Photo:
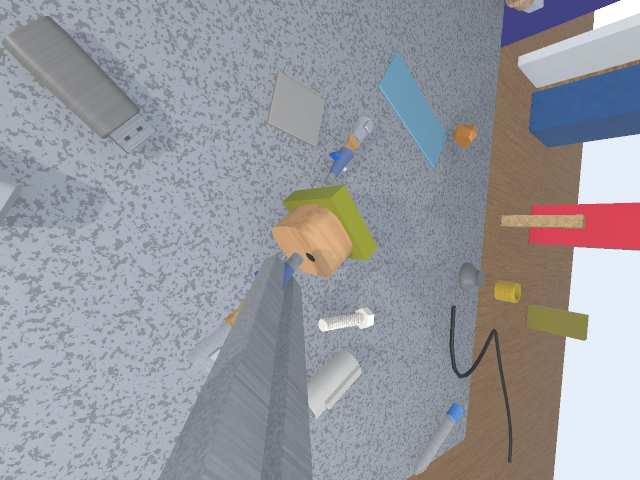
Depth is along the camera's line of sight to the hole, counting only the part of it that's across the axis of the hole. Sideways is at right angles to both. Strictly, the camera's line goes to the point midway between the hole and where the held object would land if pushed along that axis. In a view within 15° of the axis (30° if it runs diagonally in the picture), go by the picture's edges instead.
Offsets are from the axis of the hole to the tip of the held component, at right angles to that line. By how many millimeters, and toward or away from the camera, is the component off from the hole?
26.8 mm toward the camera.
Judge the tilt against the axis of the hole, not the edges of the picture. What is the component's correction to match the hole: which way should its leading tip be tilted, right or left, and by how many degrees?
Right, 2 degrees
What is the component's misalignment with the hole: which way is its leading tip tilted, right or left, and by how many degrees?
Left, 2 degrees
